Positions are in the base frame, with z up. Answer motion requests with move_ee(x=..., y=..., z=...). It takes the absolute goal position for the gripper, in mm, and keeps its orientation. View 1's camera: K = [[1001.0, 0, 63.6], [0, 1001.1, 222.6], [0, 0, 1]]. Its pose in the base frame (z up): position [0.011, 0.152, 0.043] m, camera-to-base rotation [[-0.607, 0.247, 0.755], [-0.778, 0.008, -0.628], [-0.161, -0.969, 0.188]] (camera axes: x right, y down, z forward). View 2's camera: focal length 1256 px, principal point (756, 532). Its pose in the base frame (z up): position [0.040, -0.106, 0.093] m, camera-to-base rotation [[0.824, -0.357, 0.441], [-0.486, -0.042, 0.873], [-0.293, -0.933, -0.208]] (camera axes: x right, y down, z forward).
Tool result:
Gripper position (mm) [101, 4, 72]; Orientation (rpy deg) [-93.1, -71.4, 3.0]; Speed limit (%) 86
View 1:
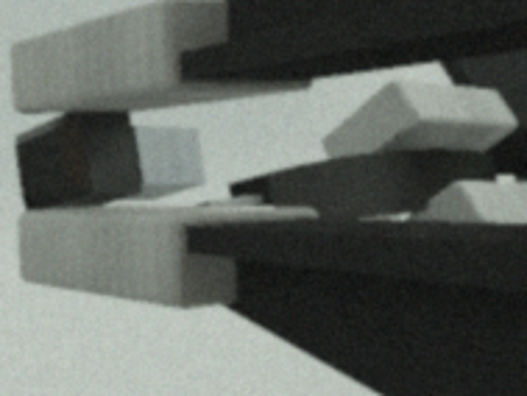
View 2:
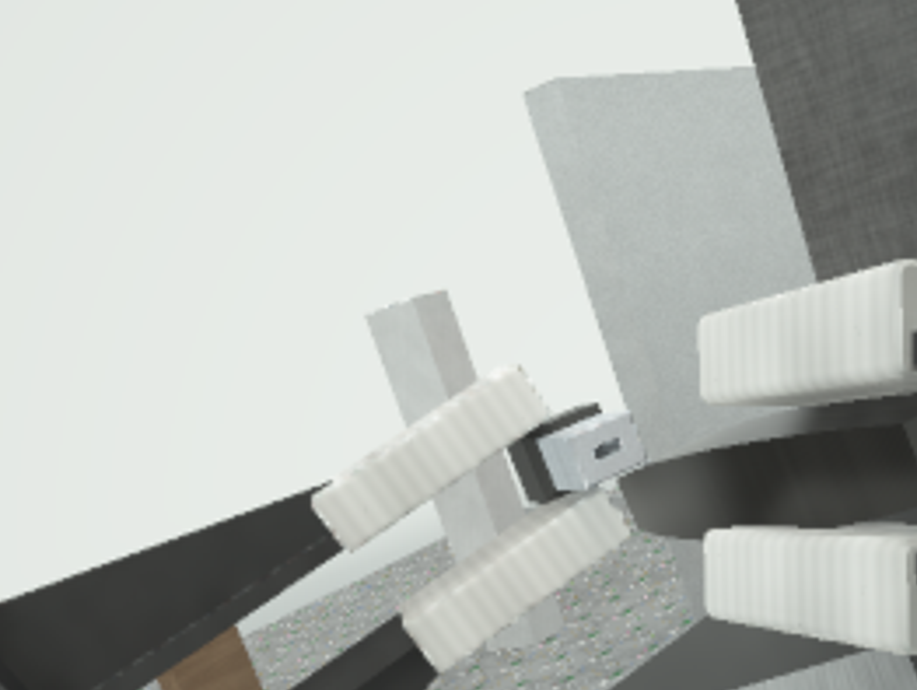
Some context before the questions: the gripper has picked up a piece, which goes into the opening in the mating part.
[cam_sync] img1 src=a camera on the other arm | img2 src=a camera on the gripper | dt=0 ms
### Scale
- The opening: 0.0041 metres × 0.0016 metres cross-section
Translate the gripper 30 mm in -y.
move_ee(x=101, y=-26, z=72)
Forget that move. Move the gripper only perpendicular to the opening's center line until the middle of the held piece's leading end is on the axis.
move_ee(x=102, y=4, z=78)
